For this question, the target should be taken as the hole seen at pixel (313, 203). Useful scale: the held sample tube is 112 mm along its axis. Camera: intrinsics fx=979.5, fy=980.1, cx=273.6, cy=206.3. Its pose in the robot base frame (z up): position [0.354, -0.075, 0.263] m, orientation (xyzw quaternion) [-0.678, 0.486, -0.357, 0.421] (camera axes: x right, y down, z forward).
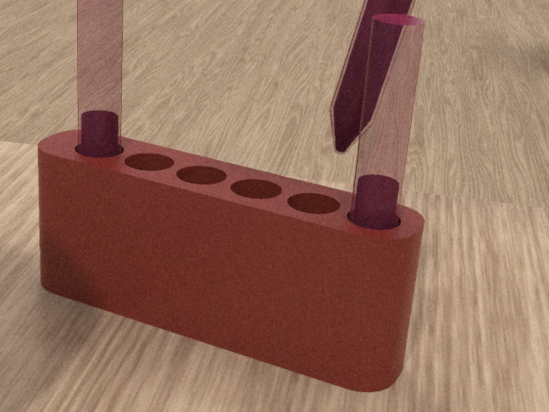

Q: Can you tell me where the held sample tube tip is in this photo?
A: (339, 152)

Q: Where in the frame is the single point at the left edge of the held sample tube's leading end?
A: (333, 150)

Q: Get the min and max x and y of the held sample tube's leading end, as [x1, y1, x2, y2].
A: [333, 149, 344, 154]

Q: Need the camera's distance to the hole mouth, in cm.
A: 30.9 cm

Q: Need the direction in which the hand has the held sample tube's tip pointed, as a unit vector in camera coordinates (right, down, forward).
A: [-0.26, 0.86, 0.45]

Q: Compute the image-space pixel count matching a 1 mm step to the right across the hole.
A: 3.2

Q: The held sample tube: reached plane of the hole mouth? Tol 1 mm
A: No

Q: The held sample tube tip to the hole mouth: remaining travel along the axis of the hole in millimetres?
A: 11.9 mm

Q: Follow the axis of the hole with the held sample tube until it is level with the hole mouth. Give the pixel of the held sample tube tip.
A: (335, 186)

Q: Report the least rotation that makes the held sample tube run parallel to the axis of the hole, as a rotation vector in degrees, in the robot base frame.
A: [-12, 1, 0]

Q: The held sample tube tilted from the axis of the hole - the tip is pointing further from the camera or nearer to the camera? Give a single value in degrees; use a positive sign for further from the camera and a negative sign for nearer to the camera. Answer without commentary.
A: 3

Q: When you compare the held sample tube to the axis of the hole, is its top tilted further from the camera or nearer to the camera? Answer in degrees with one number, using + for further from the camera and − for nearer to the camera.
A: -3

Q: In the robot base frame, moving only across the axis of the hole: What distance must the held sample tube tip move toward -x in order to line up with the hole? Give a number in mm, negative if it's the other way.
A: 17.5

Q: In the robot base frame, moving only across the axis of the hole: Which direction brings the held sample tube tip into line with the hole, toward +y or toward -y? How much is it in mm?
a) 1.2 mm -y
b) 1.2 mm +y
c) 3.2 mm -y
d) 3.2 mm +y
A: d

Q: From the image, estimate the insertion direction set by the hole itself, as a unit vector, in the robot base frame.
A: [0.00, 0.00, -1.00]

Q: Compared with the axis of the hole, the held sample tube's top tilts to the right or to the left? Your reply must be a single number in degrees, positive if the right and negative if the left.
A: 11

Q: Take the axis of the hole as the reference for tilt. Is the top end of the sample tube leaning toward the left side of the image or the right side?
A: Right side

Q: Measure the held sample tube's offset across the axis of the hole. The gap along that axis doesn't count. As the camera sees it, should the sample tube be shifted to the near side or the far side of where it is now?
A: the near side

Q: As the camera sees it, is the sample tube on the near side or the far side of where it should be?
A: the far side

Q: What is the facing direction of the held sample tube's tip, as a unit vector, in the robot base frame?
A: [0.02, 0.20, -0.98]

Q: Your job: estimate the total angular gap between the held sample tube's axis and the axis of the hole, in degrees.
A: 12°
